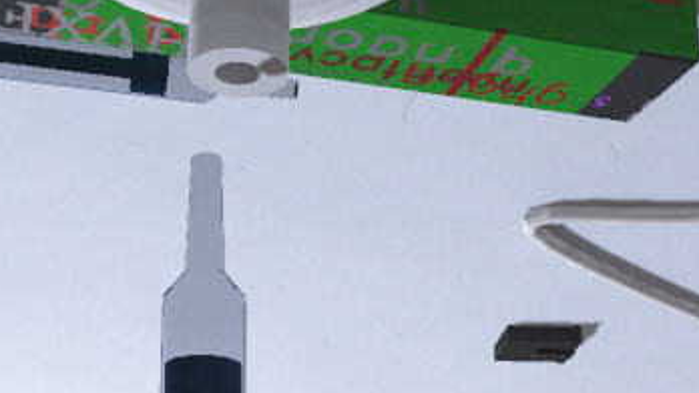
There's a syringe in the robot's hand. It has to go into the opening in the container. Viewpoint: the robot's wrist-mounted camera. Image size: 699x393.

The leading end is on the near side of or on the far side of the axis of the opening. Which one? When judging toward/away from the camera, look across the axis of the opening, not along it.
Far side
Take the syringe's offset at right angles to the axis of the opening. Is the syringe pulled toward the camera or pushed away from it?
pushed
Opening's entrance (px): [238, 73]
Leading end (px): [206, 159]
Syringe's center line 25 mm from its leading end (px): [203, 373]
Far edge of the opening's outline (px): [237, 84]
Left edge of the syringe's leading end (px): [191, 158]
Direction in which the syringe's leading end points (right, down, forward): [-0.01, -0.95, 0.30]
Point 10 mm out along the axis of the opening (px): [235, 157]
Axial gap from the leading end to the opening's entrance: 8 mm
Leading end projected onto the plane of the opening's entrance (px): [208, 97]
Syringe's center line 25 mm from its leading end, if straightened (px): [198, 374]
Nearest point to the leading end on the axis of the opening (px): [236, 136]
